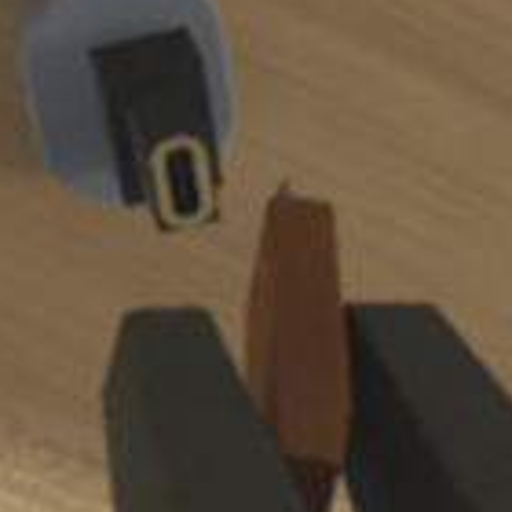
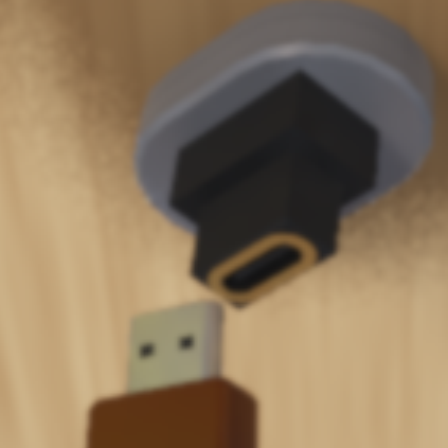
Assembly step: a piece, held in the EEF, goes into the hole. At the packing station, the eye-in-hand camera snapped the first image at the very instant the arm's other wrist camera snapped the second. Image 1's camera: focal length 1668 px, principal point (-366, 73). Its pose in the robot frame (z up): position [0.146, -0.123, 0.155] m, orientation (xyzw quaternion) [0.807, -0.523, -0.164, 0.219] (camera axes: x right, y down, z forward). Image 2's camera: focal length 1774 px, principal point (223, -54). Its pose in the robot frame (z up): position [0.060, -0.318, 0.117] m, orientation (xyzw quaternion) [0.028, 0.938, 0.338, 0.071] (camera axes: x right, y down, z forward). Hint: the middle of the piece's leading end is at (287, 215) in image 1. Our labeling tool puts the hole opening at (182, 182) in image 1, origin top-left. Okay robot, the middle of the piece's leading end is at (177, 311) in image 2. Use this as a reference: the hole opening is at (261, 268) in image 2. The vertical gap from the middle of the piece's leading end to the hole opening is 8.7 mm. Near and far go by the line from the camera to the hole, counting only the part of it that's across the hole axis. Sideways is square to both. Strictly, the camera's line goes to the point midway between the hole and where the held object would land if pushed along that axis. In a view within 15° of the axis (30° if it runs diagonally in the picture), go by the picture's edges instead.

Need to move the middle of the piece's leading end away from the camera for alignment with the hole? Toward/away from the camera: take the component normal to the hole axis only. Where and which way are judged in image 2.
yes
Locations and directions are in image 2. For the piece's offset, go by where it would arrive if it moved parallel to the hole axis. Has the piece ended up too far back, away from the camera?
No
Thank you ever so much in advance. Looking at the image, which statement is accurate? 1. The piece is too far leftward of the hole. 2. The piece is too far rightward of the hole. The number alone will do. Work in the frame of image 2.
1
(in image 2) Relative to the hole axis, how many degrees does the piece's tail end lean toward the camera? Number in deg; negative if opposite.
-15.4
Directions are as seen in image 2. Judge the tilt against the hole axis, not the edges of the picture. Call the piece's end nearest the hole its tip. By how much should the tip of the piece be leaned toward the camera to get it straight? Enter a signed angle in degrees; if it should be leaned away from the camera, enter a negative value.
-15.4°
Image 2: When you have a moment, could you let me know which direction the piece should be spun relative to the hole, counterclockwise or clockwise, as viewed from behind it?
Counterclockwise
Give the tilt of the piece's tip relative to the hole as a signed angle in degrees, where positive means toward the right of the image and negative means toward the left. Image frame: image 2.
-6.0°
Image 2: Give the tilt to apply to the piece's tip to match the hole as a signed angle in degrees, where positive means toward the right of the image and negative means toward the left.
+6.0°
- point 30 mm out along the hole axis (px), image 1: (273, 398)
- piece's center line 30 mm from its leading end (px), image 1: (295, 419)
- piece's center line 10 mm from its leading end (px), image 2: (171, 437)
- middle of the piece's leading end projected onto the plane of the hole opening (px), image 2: (191, 226)
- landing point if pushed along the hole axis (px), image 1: (260, 160)
